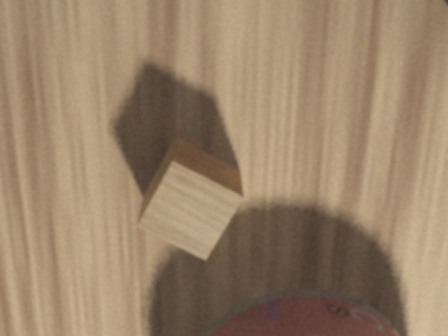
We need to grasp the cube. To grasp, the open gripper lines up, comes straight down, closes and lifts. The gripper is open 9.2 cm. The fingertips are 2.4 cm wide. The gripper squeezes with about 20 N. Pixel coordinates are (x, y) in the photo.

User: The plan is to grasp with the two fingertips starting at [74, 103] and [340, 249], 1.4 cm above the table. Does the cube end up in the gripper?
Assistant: Yes.
